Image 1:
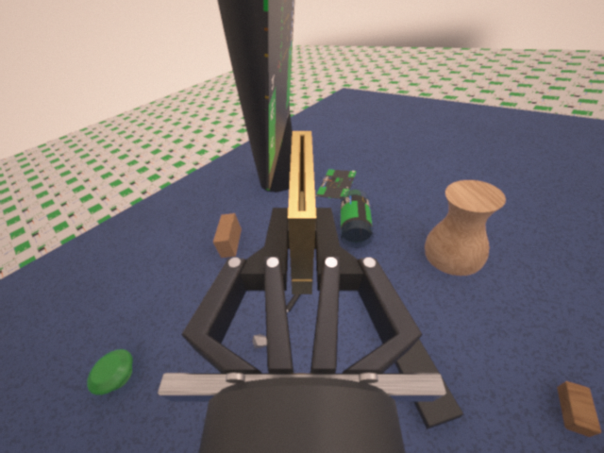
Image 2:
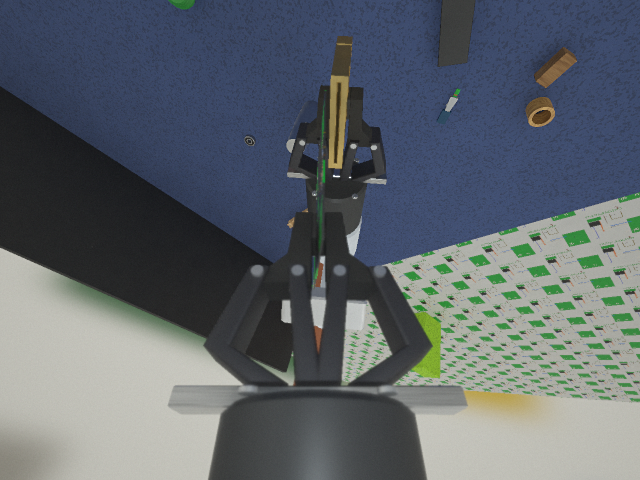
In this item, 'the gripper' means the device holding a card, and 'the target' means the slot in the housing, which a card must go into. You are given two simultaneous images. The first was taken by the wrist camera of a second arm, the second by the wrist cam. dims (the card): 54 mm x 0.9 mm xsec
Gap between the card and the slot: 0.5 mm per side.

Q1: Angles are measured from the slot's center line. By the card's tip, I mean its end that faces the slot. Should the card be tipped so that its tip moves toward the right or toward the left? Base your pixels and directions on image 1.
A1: Its tip should move toward the right.
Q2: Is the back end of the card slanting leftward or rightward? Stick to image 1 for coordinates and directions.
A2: It slants rightward.
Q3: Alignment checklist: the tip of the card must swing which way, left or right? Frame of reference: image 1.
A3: right
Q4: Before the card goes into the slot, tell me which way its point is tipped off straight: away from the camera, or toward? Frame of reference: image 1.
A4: Away
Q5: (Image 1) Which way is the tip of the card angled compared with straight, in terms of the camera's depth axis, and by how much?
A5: Away from the camera, 5°
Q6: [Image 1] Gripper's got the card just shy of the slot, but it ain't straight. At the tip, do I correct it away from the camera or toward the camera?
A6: Toward
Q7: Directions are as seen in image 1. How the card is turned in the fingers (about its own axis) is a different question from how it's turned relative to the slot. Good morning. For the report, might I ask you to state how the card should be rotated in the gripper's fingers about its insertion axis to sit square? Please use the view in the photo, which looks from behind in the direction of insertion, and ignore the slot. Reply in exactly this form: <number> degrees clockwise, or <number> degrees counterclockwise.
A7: 4 degrees counterclockwise
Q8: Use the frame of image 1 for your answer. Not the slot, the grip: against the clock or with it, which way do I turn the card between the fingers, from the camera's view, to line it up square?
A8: against
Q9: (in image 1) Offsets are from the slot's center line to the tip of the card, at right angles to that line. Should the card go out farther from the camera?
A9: No
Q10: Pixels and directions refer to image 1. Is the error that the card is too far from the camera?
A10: Yes
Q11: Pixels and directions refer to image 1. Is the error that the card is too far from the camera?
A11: Yes
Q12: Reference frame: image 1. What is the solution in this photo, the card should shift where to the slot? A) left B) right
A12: B
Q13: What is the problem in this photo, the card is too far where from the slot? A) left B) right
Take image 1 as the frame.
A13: A
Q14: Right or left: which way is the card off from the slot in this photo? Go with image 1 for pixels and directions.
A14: It's off to the left.
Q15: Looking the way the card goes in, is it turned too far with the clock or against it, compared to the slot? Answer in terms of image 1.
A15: With it
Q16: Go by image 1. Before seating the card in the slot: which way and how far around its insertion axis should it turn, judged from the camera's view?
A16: counterclockwise 5°
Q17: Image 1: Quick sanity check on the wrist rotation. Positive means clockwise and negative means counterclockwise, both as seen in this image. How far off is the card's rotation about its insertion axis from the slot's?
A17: 5°
